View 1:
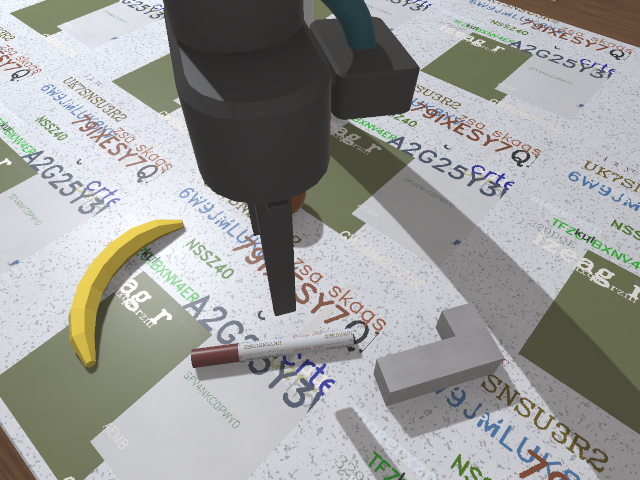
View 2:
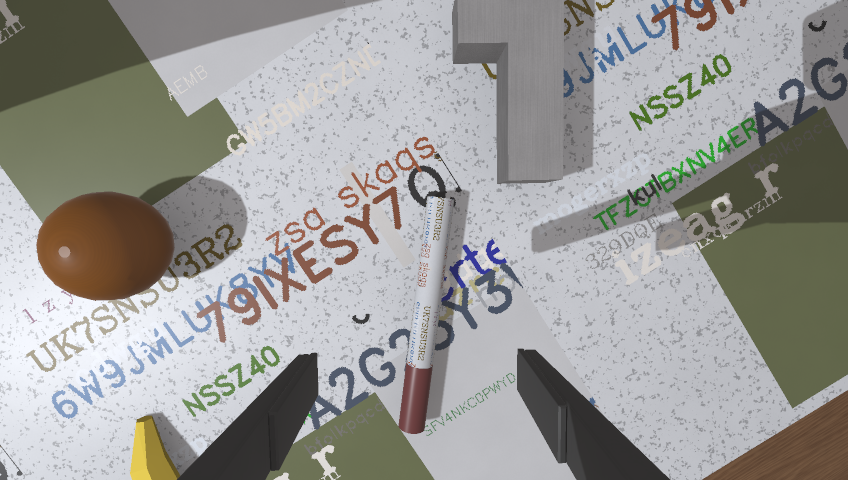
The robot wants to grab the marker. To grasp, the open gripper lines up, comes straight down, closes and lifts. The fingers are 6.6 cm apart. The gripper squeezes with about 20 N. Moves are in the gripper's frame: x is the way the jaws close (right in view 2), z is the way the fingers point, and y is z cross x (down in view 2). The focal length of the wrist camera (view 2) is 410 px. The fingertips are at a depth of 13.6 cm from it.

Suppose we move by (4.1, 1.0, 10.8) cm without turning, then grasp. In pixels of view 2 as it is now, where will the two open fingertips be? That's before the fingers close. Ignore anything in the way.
(431, 315) and (540, 313)

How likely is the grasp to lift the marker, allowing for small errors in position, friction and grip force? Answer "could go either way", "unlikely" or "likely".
unlikely

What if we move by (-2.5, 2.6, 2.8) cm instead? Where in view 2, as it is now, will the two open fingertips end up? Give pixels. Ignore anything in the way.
(276, 408) and (439, 404)

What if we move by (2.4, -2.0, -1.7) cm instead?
(387, 326) and (616, 322)

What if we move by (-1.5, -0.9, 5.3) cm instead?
(311, 307) and (455, 305)

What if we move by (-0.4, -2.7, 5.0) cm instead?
(334, 270) and (481, 267)

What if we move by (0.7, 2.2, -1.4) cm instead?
(333, 463) and (550, 457)

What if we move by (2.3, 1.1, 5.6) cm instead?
(397, 347) and (536, 344)

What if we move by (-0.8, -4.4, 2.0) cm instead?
(304, 236) and (481, 233)

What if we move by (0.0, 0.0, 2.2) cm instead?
(331, 350) and (502, 346)
